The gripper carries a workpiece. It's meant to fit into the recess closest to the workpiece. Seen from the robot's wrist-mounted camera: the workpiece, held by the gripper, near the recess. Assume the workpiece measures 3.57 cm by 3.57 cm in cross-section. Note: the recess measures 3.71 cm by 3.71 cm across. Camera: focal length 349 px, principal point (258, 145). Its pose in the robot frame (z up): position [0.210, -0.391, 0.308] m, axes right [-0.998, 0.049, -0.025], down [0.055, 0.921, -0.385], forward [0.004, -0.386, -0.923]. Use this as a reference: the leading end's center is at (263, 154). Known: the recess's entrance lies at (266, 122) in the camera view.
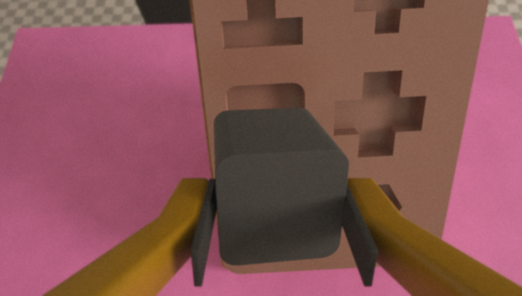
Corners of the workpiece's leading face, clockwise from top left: (212, 110), (313, 106), (307, 192), (217, 199)
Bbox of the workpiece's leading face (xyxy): [212, 106, 313, 199]
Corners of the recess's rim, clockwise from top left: (224, 86), (305, 82), (304, 155), (230, 159)
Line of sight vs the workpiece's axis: 26.4 deg
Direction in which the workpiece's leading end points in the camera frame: [-0.13, -0.40, 0.91]
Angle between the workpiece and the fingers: 7.3 deg
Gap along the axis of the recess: 40.4 mm
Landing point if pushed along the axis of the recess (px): (260, 118)
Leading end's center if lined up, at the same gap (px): (270, 159)
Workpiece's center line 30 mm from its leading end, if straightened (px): (266, 198)

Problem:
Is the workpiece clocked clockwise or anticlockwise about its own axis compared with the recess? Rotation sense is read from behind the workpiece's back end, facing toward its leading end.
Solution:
Clockwise

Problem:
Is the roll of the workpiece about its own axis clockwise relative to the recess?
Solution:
Yes

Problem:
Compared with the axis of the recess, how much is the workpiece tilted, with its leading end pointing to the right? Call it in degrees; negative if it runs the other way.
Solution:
-6.2

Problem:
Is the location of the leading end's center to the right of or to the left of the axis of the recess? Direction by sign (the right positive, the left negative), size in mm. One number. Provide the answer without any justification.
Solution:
-2.5

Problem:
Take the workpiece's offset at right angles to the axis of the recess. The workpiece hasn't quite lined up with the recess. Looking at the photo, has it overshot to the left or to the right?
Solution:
It has overshot to the left.

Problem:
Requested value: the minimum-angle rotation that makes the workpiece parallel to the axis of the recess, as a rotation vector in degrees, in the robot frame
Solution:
[0, 4, -5]

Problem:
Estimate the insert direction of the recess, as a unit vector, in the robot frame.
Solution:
[0.00, -0.72, -0.69]

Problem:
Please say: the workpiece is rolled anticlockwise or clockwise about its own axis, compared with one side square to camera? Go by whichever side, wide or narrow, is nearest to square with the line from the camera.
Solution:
Clockwise

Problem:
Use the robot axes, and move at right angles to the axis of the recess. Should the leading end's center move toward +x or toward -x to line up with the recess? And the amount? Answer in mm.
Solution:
-x, 2.6 mm

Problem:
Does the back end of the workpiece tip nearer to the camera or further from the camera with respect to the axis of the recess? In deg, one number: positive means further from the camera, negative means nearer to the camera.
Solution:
0.6

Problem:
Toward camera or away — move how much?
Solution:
2.1 mm away from the camera.

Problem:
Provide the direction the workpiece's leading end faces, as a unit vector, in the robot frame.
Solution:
[0.11, -0.72, -0.68]
